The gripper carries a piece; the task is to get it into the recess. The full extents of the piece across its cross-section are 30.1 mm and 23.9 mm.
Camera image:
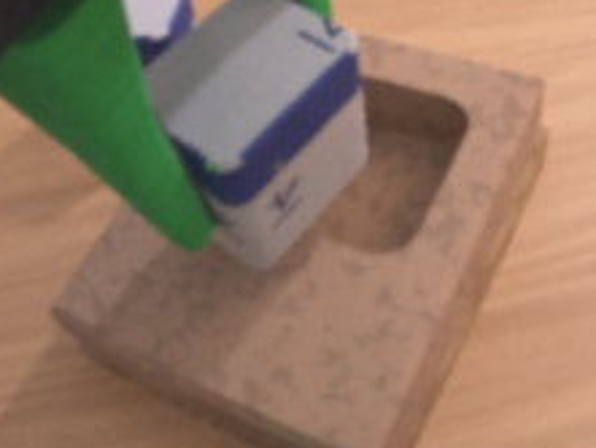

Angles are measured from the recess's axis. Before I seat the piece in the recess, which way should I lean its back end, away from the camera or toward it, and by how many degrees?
Away from the camera, by 3 degrees.
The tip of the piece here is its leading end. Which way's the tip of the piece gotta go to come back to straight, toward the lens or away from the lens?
Toward
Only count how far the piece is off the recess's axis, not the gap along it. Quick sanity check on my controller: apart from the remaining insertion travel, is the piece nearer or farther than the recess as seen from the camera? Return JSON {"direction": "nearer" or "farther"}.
{"direction": "nearer"}
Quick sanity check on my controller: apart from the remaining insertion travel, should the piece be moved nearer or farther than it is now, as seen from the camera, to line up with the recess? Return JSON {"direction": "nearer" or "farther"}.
{"direction": "farther"}
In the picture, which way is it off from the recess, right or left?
left
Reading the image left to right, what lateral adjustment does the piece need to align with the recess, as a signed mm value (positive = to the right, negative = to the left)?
+18.2 mm
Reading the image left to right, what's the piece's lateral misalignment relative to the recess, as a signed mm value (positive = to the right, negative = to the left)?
-18.2 mm
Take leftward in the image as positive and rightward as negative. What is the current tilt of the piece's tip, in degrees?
4°
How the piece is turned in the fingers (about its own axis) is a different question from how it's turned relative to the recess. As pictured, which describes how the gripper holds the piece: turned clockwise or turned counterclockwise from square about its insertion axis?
It's held turned clockwise from square.
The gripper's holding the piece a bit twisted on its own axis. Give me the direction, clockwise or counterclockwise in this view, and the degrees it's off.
Clockwise, 12°
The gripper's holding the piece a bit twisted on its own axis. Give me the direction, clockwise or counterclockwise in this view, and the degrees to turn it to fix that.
Counterclockwise, 12°
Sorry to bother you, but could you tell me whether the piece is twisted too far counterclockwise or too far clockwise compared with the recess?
Clockwise
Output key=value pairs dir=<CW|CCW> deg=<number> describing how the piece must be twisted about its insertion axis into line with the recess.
dir=CCW deg=12
